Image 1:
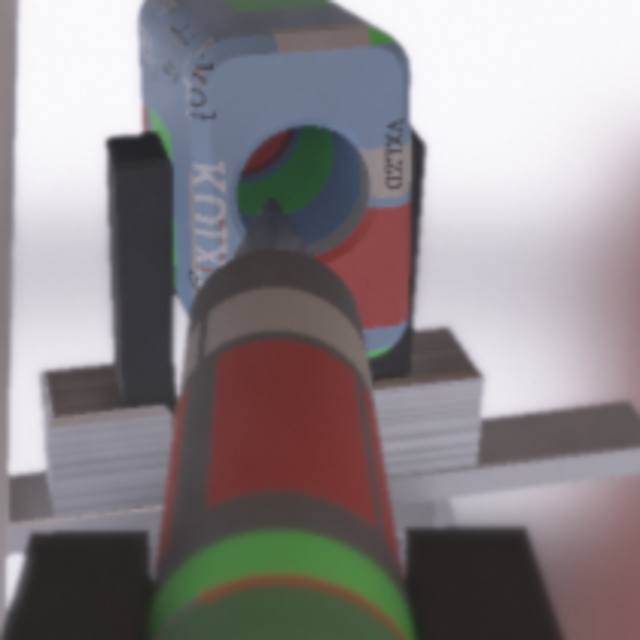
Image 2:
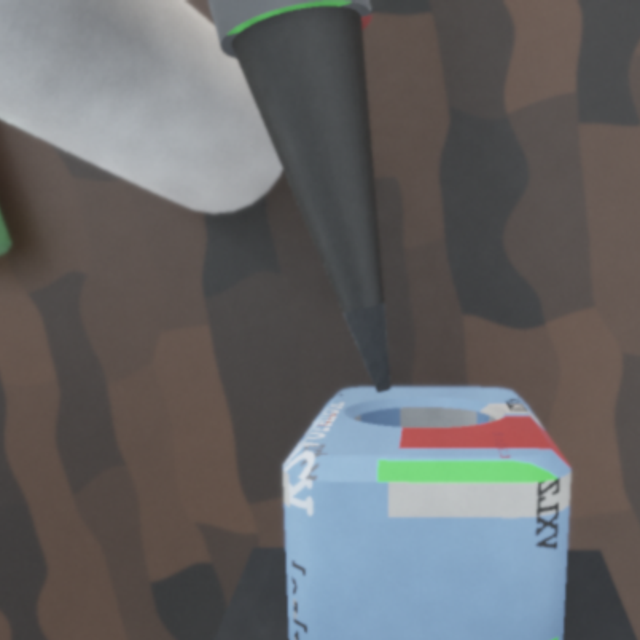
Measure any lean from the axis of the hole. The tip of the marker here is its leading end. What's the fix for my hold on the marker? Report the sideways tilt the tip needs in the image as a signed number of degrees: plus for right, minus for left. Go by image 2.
-13°
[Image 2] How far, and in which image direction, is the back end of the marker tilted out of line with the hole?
13° to the left
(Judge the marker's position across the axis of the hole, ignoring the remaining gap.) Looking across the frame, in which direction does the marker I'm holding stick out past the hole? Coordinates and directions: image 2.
To the left.
